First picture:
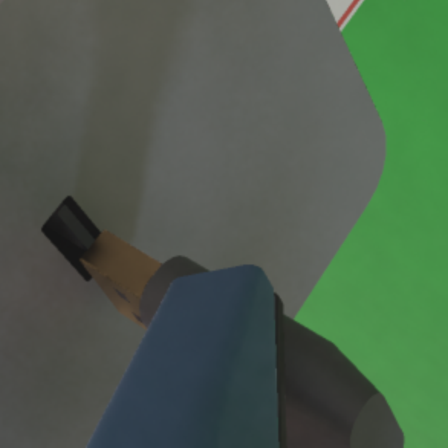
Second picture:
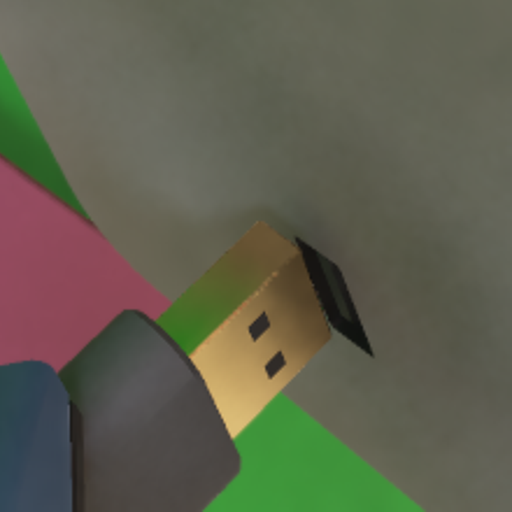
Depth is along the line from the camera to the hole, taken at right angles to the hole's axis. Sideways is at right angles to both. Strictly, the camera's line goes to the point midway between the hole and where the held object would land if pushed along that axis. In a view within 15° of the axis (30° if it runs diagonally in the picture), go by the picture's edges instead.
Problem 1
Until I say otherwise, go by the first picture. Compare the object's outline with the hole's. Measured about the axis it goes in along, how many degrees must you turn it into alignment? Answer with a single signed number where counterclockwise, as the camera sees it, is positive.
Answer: +3 degrees
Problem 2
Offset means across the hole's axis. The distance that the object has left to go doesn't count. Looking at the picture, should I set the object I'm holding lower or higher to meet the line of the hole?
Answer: higher
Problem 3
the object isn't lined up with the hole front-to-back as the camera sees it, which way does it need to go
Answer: forward, toward the camera
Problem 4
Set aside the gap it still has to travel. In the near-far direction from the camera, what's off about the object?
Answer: It's too far from the camera.
